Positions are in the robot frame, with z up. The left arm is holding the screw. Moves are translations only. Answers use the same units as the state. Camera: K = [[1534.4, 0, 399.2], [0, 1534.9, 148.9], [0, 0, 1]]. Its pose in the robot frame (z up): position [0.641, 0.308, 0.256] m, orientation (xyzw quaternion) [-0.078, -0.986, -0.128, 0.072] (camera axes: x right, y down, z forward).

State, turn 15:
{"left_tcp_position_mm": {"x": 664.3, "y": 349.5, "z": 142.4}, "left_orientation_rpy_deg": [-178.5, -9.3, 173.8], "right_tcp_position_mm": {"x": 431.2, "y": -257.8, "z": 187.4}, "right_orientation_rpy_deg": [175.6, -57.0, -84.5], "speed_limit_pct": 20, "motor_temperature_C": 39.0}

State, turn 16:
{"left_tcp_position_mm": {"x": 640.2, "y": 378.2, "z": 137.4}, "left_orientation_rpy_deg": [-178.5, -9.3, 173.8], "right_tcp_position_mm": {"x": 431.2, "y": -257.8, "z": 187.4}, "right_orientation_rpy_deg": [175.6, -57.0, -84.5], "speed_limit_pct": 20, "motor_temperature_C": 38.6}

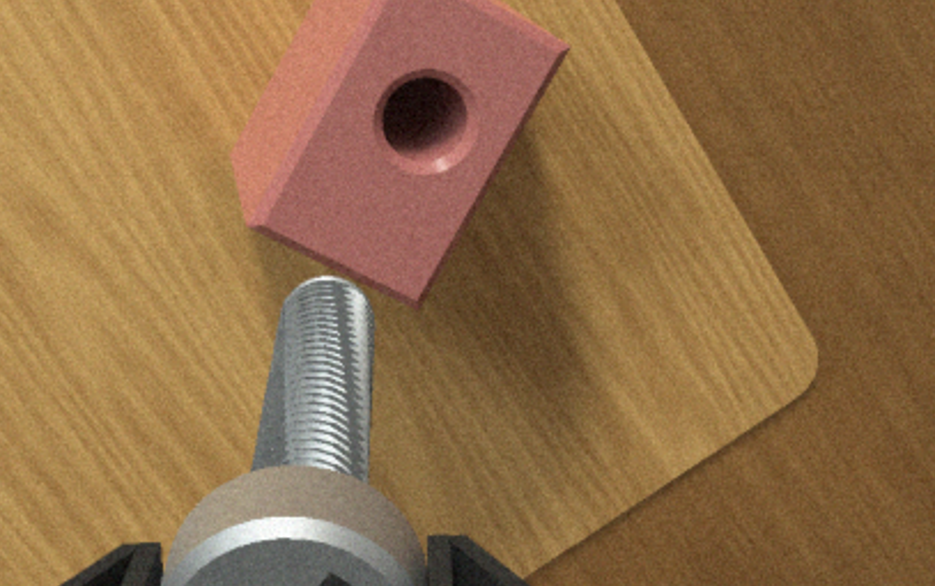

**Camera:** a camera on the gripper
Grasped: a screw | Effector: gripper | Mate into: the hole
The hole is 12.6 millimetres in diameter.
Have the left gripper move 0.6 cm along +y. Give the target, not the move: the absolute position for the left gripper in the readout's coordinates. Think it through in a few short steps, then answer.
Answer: Now at {"x": 640.2, "y": 378.2, "z": 137.4}
Move by {"x": 0.0, "y": 6.0, "z": 0.0}
x: 640.2 + 0.0 = 640.2
y: 378.2 + 6.0 = 384.2
z: 137.4 + 0.0 = 137.4
Answer: {"x": 640.2, "y": 384.2, "z": 137.4}

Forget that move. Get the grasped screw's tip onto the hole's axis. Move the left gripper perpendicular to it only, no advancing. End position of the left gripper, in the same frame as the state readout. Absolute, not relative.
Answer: {"x": 619.8, "y": 363.7, "z": 137.4}

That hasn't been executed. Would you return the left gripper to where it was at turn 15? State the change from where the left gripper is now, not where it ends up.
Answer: {"x": 24.1, "y": -28.7, "z": 5.0}

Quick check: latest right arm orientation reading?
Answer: [175.6, -57.0, -84.5]
